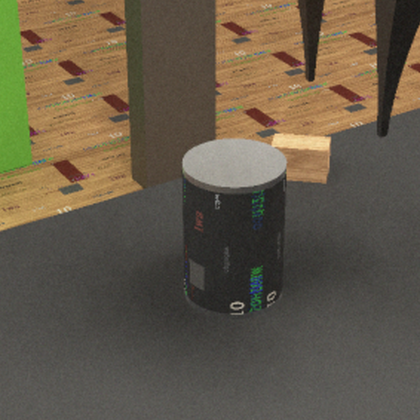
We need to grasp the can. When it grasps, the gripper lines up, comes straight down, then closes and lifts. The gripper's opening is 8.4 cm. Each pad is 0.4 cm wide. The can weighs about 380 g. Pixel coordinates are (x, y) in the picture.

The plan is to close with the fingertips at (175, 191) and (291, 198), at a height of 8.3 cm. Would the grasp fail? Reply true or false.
false
